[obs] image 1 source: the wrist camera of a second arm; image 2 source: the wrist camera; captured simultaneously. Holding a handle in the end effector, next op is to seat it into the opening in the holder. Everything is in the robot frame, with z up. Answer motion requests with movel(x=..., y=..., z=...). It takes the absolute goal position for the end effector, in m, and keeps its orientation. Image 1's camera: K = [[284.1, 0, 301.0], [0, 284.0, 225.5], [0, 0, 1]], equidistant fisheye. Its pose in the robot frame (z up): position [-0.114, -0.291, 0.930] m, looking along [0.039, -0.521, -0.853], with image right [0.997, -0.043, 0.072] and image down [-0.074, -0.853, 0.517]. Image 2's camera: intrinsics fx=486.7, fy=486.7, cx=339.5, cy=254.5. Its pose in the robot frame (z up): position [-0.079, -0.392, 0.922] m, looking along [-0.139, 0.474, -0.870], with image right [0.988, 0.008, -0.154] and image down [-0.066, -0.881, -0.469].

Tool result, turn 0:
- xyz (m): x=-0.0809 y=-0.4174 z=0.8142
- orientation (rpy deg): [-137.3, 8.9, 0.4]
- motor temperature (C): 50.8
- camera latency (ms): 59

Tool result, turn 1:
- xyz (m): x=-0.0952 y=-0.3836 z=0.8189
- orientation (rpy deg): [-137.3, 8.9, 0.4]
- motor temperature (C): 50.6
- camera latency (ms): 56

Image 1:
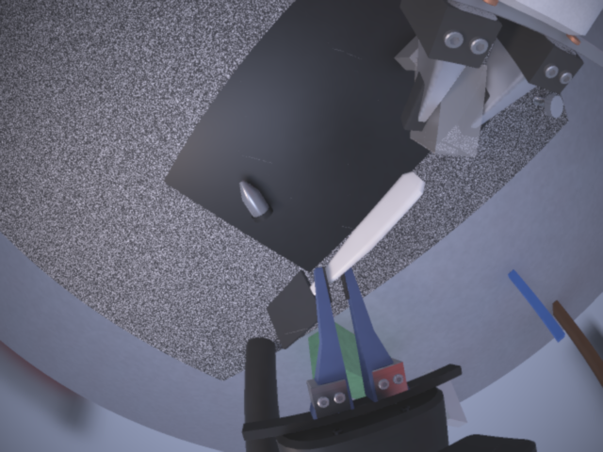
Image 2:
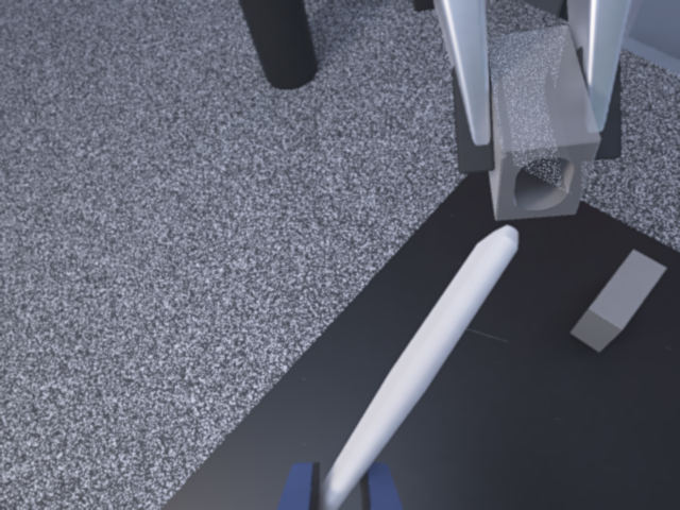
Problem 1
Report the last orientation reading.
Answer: [-137.3, 8.9, 0.4]
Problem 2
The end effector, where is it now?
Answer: x=-0.0952 y=-0.3836 z=0.8189
